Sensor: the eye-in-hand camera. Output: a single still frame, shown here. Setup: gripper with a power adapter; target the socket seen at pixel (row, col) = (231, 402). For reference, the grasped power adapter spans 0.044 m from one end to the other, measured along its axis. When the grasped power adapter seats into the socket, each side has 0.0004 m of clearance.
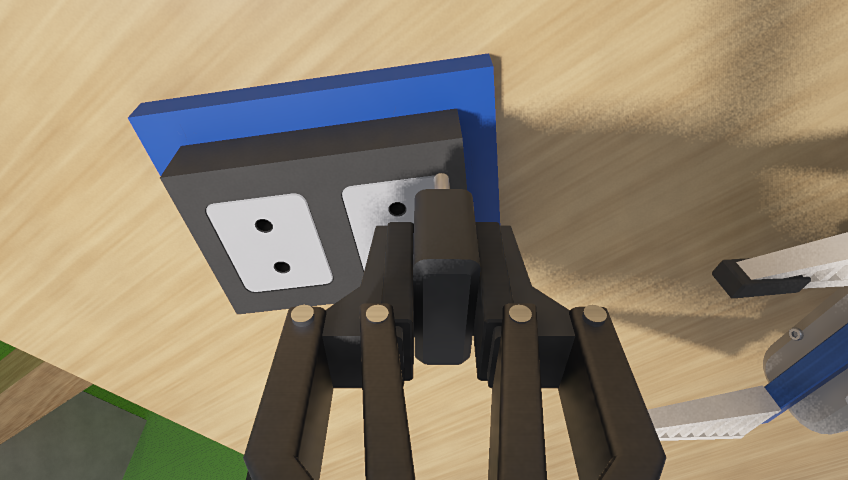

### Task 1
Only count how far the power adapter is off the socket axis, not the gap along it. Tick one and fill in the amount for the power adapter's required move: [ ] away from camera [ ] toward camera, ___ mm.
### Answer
Away from camera, 17.1 mm

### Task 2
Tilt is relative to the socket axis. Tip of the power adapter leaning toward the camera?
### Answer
Yes

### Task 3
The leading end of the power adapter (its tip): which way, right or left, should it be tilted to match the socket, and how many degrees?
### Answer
Left, 2°

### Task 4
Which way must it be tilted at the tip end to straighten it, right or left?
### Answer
left

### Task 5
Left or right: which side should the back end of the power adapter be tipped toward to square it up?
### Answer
Right

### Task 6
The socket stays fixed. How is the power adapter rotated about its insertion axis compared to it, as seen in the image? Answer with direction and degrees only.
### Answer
clockwise 8 degrees

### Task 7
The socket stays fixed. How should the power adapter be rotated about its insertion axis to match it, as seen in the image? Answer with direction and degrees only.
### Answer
counterclockwise 8 degrees

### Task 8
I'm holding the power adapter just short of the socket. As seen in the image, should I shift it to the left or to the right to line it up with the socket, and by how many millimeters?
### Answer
To the left, 12.4 mm

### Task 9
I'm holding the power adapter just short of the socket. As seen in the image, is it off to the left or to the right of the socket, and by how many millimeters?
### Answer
To the right, 12.4 mm
